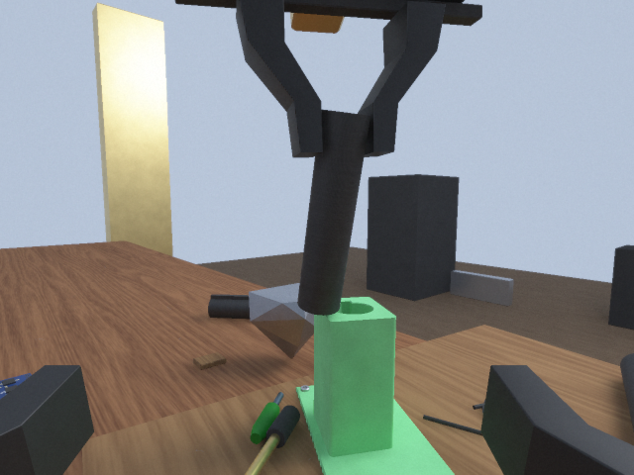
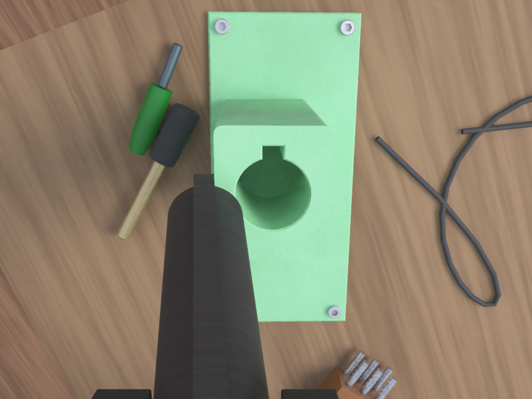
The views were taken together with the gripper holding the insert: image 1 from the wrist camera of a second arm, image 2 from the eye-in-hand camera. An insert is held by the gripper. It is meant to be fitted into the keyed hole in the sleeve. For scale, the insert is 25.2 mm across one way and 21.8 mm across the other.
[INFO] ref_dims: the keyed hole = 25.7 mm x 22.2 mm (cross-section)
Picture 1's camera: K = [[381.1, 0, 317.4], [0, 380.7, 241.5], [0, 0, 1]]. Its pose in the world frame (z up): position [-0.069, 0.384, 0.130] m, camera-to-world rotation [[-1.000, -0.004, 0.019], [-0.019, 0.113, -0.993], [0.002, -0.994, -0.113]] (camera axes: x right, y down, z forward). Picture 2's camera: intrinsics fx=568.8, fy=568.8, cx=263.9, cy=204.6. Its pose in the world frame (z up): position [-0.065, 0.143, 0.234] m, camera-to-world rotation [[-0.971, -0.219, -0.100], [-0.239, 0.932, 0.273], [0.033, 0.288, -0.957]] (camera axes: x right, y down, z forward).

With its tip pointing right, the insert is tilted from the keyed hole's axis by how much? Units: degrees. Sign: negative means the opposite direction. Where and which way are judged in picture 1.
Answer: -8
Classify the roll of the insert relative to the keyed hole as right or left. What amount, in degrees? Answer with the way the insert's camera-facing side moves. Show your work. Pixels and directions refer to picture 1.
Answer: Across its tip, its midline runs from (297, 304) to (338, 304)
Matched to the keyed hole, that would run from (297, 304) to (338, 304)
So it's rolled about 0°
Answer: 0°
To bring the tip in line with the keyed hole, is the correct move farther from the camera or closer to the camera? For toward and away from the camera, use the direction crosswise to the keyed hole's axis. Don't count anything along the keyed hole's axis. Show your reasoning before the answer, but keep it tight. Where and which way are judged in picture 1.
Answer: Picture 1: tip at (318, 304), keyed hole at (352, 307)
Picture 2: tip at (205, 218), keyed hole at (272, 194)
Let g be the gap along the axis, d the offset away from picture 1's camera, and s the offset to the right in picture 1
s ≈ -17.4 mm
In picture 1 it looks 1.2 mm out along the axis: 0.96 g + 0.28 d + 0.01 s = 1.2
In picture 2 it looks 3.4 mm out along the axis: 0.28 g - 0.87 d + 0.41 s = 3.4
Solving: g = 4.5 mm, d = -10.6 mm
Answer: Farther
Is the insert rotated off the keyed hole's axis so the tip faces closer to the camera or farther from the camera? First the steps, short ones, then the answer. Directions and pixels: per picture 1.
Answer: If it were straight, the insert would be seen about 74° from end-on
It's seen about 62° from end-on
Its rear end leans 74 - 62 = 12° closer to the camera, so its tip points farther from the camera
Answer: Farther
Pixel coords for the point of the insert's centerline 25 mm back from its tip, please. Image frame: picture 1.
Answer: (325, 259)
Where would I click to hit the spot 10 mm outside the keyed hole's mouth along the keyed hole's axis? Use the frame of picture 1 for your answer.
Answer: (352, 289)
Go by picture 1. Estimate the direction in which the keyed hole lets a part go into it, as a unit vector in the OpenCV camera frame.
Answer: [0.00, 0.99, 0.11]
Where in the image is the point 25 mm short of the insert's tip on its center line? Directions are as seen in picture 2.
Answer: (207, 269)
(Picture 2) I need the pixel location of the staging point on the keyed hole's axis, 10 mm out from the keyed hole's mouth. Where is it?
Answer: (274, 204)
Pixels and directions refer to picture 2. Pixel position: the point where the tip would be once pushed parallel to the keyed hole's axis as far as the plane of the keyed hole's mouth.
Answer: (206, 213)
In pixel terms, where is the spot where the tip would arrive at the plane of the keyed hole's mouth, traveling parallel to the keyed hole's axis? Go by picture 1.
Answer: (318, 313)
